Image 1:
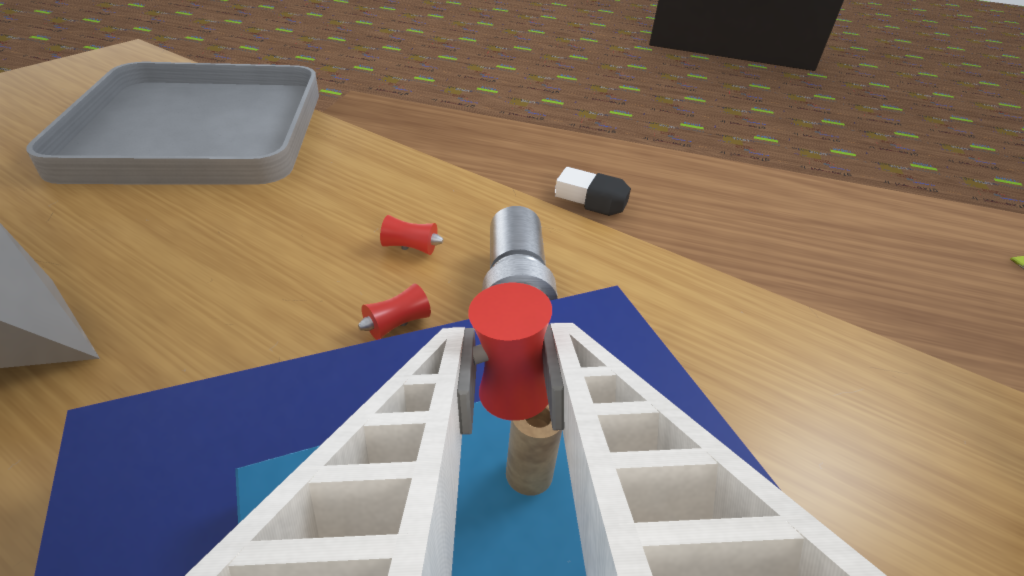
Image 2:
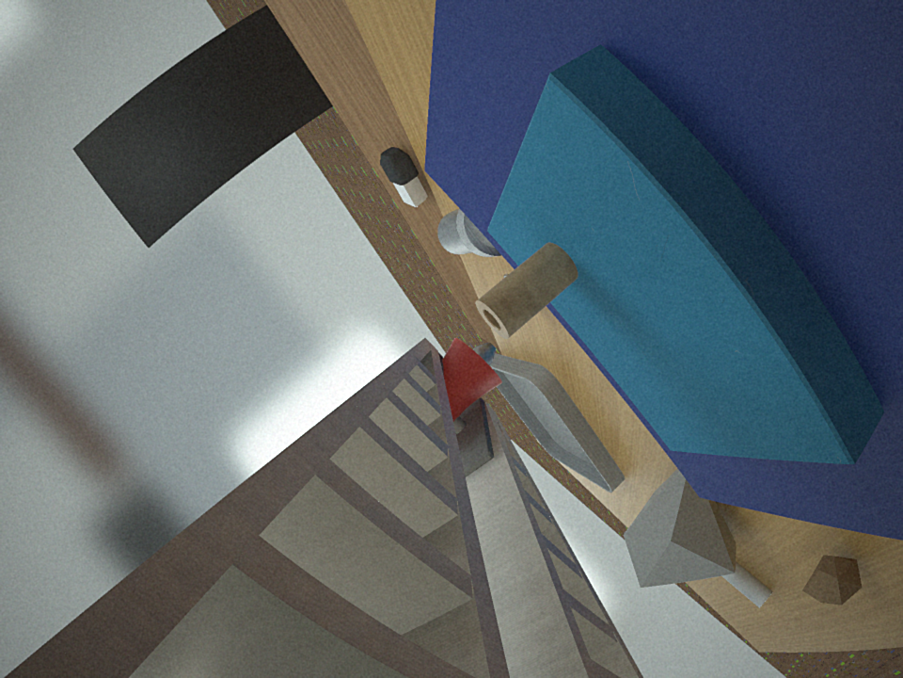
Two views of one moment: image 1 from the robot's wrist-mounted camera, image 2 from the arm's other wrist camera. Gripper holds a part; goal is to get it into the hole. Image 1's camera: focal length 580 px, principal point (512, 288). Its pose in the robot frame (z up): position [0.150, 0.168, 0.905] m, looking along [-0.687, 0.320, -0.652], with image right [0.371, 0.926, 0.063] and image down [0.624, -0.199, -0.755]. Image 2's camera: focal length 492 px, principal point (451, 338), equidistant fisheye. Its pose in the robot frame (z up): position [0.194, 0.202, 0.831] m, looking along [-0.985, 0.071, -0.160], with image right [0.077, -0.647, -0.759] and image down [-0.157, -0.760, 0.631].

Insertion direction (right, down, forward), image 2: [0.76, -0.63, 0.16]
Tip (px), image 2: (492, 345)
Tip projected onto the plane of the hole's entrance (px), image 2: (503, 336)

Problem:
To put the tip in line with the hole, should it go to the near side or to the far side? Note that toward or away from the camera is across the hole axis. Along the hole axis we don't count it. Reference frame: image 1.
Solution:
Far side

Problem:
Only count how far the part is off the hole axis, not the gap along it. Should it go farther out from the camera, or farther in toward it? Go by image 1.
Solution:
Farther out from the camera, 0.7 mm.
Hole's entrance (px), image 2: (491, 320)

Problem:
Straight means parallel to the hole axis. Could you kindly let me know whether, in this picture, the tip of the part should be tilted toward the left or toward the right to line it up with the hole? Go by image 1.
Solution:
The tip should be tilted toward the left.

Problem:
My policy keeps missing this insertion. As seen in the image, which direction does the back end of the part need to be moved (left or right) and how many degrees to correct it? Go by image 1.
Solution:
Right, 6 degrees
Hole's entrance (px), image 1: (538, 415)
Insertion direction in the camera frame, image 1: [-0.06, 0.76, 0.65]
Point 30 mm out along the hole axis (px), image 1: (553, 314)
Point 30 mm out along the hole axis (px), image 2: (391, 404)
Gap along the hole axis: 3.4 mm
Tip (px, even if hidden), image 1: (516, 405)

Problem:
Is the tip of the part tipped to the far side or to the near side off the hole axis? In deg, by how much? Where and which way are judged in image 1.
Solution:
Far side, 1°
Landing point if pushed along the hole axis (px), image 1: (515, 415)
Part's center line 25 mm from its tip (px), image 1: (510, 319)
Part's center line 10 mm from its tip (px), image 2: (462, 376)

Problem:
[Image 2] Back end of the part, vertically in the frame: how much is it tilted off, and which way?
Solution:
6°, down

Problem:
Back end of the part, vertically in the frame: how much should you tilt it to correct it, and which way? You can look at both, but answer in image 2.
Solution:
6°, up
